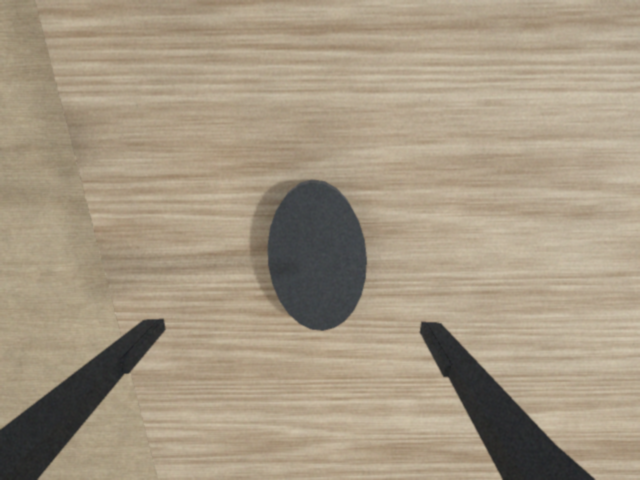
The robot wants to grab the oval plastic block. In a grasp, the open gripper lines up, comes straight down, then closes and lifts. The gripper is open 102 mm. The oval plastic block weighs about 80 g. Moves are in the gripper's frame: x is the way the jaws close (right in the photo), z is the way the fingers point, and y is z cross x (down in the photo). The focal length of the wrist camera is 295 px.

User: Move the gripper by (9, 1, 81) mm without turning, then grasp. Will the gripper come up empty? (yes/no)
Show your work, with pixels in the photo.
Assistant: Open fingertips: (240, 254) and (394, 256)
Their height above the table: 9 mm
Way in: clear.
The fingers overlap it by 9 mm from their tips.
Width at the pads: 62 mm
Once gripped, the pads press on it head-on.
Weight: about 80 g
Center of mass: (317, 257), 2 mm horizontally from the middle of where it's gripped
The pads can hold that.
Answer: no

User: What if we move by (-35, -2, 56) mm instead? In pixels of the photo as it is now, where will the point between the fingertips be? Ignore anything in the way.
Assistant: (241, 265)

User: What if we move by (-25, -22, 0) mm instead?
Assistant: (225, 274)
